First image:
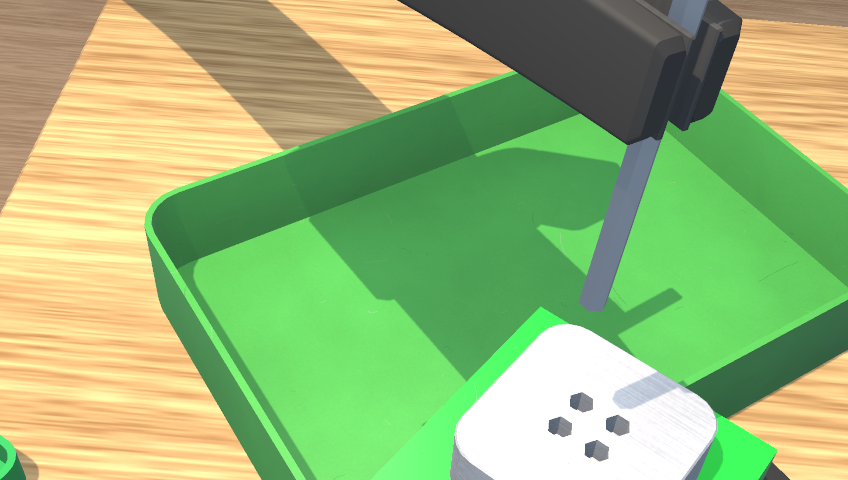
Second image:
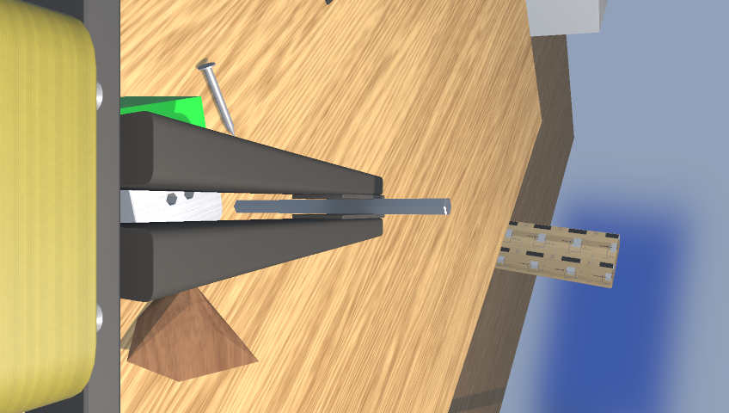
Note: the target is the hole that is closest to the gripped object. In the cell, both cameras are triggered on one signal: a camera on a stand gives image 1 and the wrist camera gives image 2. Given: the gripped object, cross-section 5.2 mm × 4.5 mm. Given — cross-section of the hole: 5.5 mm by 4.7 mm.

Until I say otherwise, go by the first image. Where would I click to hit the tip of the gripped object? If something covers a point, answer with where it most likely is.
(592, 303)
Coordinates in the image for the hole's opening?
(560, 427)
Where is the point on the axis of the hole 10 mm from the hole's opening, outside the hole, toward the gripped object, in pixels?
(567, 398)
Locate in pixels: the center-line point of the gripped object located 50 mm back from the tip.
(669, 65)
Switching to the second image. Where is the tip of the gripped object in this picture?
(238, 206)
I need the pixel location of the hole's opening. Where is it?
(171, 199)
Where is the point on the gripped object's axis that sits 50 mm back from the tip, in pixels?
(354, 206)
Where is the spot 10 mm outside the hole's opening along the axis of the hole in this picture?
(188, 201)
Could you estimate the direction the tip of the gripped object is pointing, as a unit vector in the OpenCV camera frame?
[-0.85, 0.00, 0.53]
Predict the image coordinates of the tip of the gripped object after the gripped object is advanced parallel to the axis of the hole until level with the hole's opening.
(171, 196)
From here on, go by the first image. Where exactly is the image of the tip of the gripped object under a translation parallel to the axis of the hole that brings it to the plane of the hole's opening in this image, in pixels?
(563, 423)
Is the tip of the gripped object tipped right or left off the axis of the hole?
Left
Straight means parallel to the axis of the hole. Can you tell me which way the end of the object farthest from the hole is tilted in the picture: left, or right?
Right
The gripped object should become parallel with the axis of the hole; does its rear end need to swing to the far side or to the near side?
Near side
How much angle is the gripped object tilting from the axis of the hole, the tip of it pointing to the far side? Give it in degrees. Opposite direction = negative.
-5
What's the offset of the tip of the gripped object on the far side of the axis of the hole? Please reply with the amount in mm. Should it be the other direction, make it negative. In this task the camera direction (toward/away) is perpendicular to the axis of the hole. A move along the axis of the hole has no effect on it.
1.1
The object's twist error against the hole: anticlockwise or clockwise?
The twist error is clockwise.
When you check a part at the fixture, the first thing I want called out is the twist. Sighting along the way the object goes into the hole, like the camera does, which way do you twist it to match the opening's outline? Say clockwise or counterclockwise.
counterclockwise
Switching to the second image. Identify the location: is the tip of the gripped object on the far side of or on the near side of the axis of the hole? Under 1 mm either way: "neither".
neither
